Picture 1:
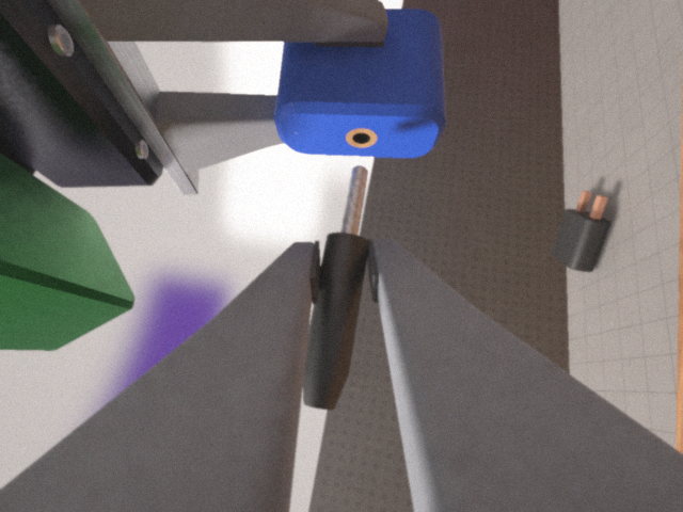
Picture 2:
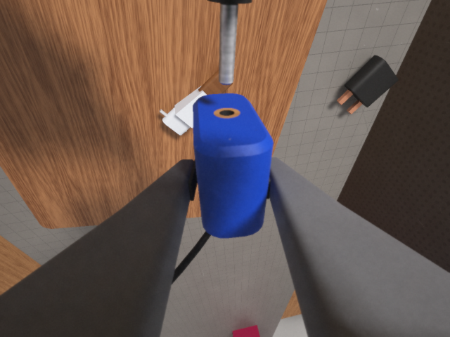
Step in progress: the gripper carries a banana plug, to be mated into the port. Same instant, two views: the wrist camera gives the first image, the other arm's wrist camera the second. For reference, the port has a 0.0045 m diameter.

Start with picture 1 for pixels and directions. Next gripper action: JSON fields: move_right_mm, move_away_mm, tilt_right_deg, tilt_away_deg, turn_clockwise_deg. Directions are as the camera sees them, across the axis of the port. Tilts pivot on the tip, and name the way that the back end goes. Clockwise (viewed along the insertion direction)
{"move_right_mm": 0.0, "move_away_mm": 0.2, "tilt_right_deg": 7, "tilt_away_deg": -2, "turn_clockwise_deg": 0}
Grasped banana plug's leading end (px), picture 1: (360, 168)
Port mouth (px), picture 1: (361, 138)
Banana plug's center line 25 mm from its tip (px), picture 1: (342, 270)
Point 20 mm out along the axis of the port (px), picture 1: (358, 213)
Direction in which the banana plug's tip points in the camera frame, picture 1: [0.17, -0.95, 0.25]
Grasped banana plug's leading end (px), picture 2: (225, 83)
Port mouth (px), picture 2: (226, 112)
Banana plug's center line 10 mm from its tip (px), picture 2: (227, 41)
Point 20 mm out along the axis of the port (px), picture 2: (226, 33)
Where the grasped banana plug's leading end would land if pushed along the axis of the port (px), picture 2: (226, 112)
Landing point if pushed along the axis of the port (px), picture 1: (361, 137)
